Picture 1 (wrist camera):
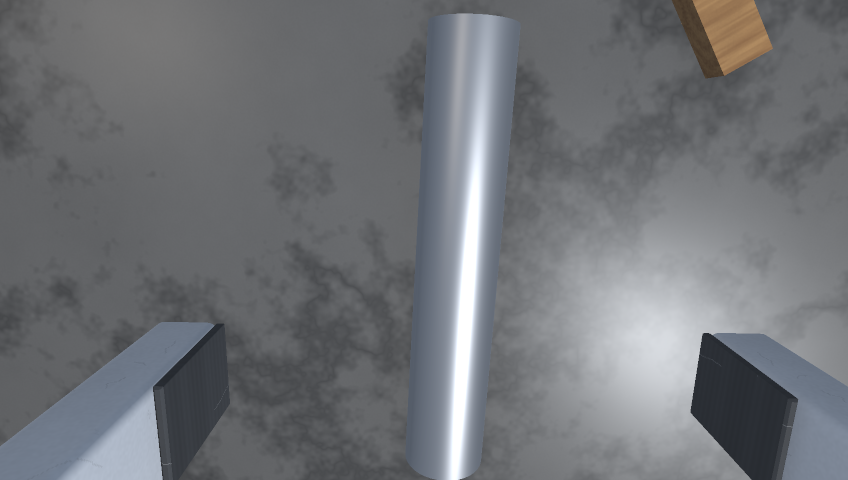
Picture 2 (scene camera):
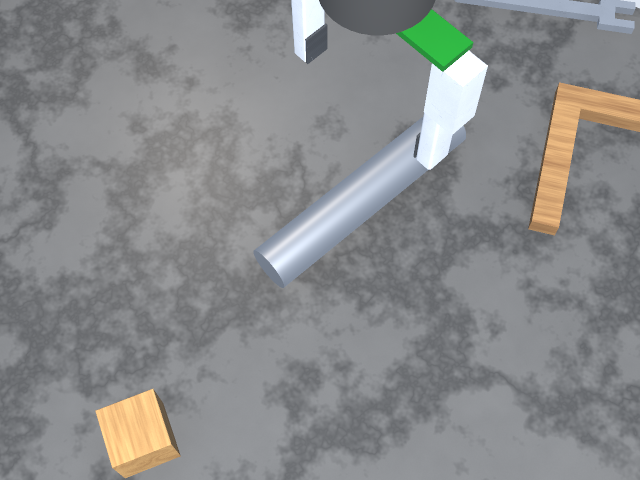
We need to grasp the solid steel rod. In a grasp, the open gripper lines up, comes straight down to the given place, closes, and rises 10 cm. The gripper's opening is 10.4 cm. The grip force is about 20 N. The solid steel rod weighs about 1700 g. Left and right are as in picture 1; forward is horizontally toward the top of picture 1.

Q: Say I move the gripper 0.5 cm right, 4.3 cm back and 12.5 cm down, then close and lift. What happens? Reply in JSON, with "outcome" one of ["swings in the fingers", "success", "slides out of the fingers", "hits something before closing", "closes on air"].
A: {"outcome": "swings in the fingers"}

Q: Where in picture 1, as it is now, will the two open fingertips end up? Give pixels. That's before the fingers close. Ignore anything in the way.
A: (343, 325) and (561, 329)
